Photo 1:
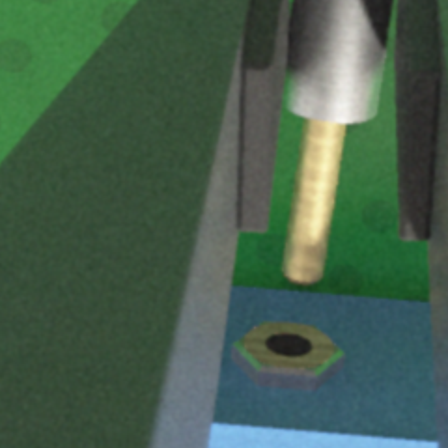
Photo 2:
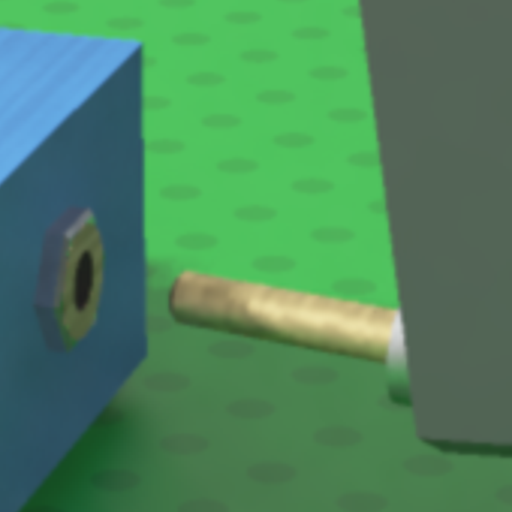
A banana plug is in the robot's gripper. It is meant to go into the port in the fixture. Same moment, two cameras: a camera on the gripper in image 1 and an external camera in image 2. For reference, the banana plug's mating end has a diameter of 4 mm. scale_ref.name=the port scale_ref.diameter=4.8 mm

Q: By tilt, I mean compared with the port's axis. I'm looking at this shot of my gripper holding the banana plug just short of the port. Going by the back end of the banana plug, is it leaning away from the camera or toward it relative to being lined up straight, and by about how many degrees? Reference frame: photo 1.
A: Away from the camera, 3°
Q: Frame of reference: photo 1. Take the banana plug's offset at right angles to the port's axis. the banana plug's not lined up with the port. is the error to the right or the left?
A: to the right
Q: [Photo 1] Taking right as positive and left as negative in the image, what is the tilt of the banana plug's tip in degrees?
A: -3°
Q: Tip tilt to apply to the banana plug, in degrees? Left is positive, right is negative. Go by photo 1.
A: -3°
